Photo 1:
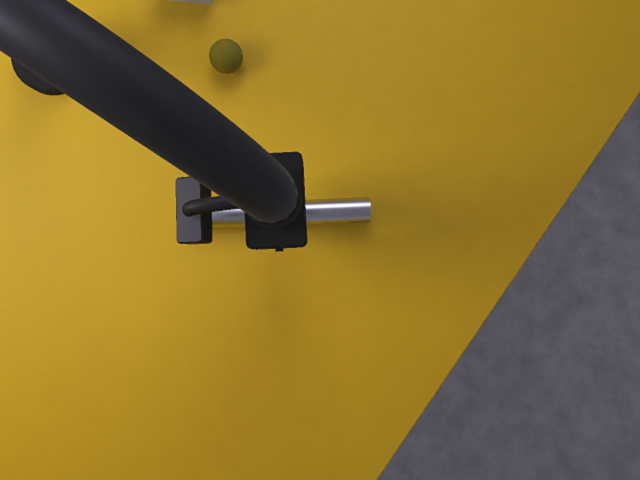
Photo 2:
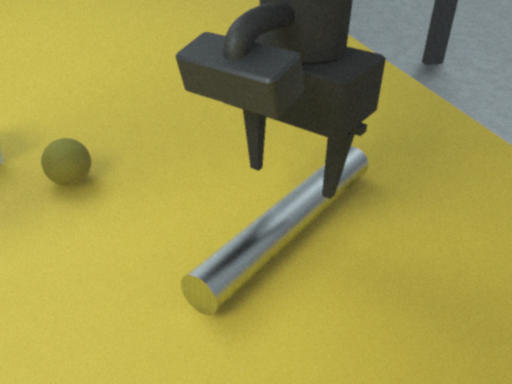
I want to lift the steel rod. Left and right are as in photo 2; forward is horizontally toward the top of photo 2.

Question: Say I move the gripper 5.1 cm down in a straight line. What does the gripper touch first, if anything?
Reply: The table
